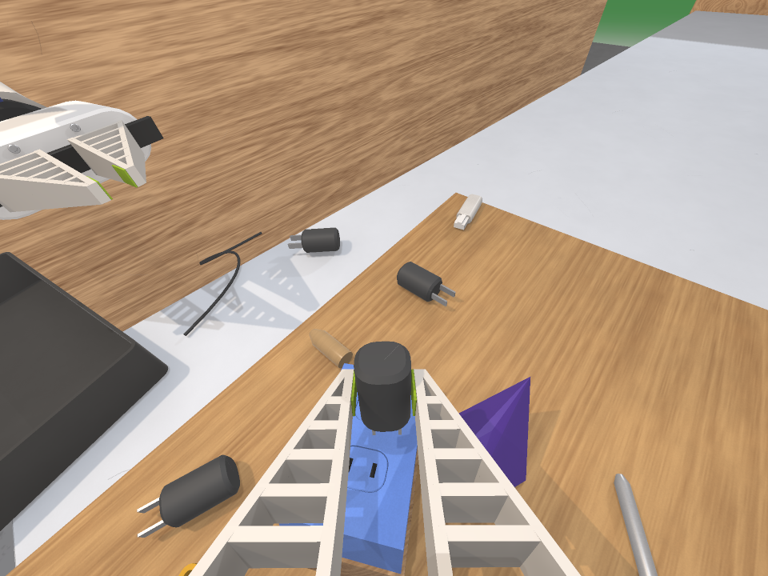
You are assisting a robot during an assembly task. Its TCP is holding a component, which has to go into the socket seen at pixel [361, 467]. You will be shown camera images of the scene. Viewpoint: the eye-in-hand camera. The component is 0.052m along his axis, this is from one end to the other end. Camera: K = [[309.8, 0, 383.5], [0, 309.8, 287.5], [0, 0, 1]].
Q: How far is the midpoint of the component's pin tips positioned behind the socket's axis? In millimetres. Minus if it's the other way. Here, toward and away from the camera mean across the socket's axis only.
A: +8.6
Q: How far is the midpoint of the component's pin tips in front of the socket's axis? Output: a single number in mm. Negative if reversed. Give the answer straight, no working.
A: -8.6
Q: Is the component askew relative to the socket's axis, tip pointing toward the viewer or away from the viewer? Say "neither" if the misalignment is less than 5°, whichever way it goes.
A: neither
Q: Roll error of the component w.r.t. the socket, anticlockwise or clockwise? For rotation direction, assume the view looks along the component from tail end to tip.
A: Anticlockwise
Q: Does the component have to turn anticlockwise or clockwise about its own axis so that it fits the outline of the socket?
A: Clockwise
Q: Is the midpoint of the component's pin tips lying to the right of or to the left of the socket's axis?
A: Right
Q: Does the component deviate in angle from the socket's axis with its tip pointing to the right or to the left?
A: Right
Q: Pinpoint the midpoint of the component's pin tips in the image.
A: (387, 429)
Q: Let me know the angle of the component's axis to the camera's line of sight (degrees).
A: 30°
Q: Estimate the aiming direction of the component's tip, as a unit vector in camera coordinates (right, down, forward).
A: [0.04, 0.81, 0.58]
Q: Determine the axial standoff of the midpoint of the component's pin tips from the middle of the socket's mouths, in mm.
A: 17.9 mm
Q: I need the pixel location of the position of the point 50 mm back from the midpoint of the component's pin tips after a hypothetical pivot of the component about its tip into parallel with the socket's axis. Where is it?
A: (388, 355)
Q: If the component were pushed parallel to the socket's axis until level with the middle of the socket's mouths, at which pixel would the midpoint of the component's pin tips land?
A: (386, 450)
